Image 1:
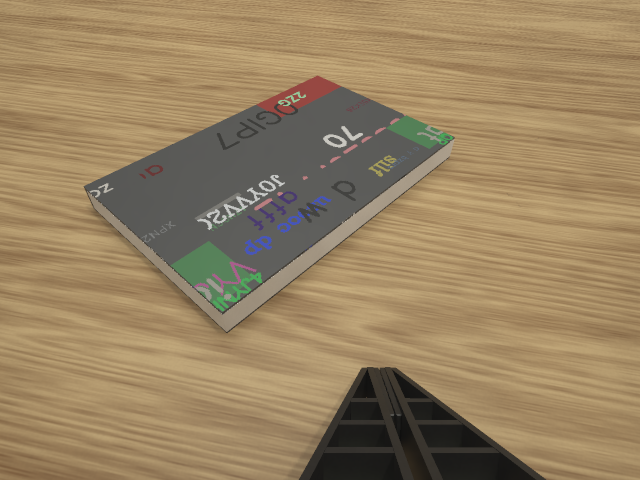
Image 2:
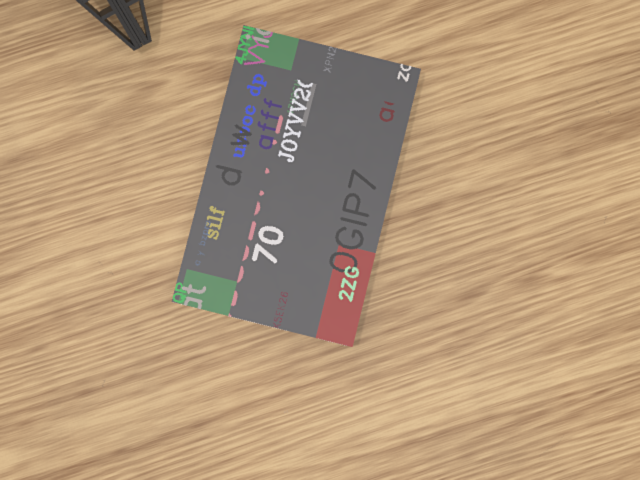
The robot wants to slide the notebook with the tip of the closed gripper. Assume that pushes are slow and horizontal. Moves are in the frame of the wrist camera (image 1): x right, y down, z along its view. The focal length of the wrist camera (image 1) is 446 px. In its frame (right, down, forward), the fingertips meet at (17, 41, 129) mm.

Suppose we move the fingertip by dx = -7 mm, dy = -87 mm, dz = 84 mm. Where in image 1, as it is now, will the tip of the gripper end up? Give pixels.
(340, 143)

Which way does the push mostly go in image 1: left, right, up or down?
up

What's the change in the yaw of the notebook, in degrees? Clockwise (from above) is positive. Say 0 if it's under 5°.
-28

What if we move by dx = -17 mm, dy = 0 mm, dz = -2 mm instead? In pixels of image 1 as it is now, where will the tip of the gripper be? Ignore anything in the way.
(320, 383)
